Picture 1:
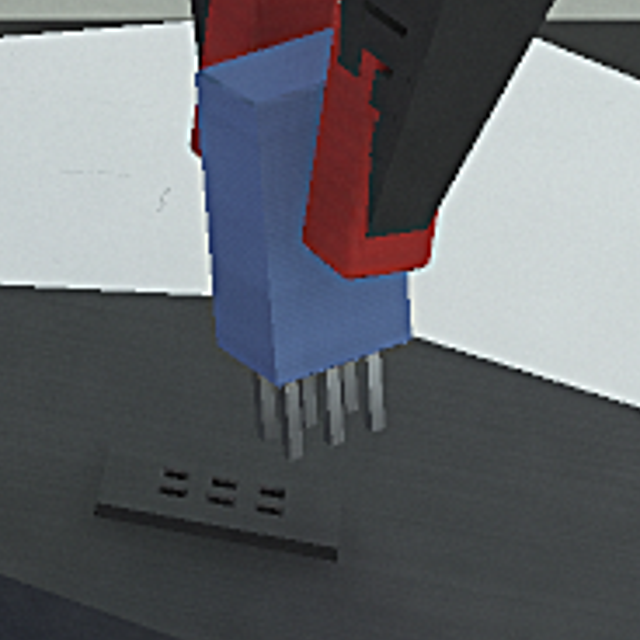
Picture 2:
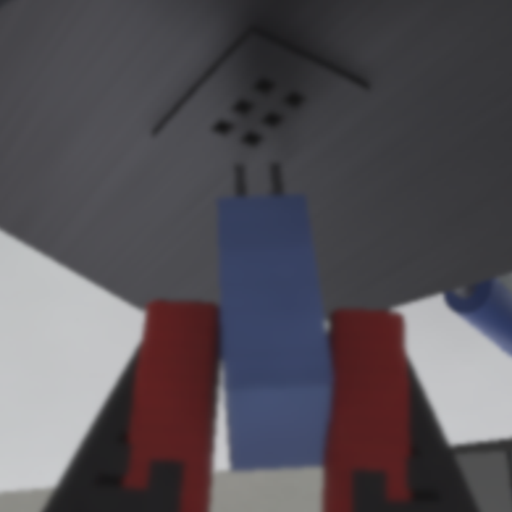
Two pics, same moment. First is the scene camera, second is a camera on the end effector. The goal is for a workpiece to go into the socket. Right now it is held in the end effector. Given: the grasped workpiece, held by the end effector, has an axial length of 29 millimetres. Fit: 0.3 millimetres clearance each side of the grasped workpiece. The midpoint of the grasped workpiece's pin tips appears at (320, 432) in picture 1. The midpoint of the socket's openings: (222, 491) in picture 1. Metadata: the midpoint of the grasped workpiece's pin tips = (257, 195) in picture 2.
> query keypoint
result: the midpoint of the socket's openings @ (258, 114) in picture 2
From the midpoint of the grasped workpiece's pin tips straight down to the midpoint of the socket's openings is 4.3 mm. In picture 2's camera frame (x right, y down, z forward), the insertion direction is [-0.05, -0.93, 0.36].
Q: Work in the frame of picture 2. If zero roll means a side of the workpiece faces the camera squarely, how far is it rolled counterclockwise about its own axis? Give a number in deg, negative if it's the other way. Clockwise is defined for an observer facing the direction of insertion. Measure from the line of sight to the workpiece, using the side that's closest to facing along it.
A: -3
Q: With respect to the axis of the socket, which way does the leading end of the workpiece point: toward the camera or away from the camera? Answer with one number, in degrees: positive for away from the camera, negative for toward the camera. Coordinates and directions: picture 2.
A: 16
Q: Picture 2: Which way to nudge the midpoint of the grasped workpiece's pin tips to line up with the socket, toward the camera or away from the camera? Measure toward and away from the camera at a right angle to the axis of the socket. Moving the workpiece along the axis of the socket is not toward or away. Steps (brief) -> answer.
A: Picture 2: leading end at (257, 195), socket at (258, 114)
Picture 1: leading end at (320, 432), socket at (222, 491)
Let g be the gap along the axis, d the offset away from picture 2's camera, and s the offset to the right in picture 2
s ≈ -0.6 mm
In picture 2 it looks 8.2 mm out along the axis: 0.75 g + 0.66 d = 8.2
In picture 1 it looks 6.3 mm across the axis (right is positive): 0.78 d - 0.62 s = 6.3
Solving: g = 4.2 mm, d = 7.6 mm
So: toward
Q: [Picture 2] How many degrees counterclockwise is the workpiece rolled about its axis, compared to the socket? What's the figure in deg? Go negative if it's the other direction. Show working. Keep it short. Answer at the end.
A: Across its leading end, its midline runs from (235, 196) to (280, 194)
Matched to the socket, that would run from (239, 185) to (275, 204)
So it's rolled about 35° counterclockwise
So: 35
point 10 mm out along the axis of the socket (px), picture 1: (245, 362)
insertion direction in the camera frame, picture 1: [-0.14, 0.95, 0.26]
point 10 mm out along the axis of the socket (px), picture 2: (264, 197)
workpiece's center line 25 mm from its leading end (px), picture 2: (274, 387)
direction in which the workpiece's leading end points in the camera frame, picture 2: [-0.06, -0.80, 0.60]
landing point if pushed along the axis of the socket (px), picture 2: (255, 161)
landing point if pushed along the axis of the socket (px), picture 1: (310, 487)
